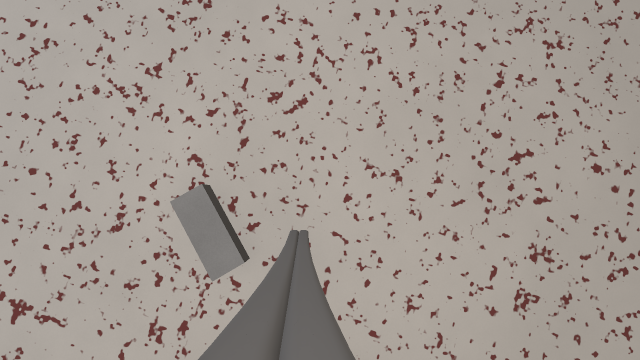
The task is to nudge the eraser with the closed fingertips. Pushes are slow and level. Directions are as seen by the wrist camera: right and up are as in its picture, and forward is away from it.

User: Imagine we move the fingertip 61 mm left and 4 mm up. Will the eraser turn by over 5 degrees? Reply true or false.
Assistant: true

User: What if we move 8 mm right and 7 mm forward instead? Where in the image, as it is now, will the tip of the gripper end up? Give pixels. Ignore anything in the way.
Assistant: (314, 235)

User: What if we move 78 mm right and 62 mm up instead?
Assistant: (434, 130)

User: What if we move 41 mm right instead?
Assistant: (370, 237)
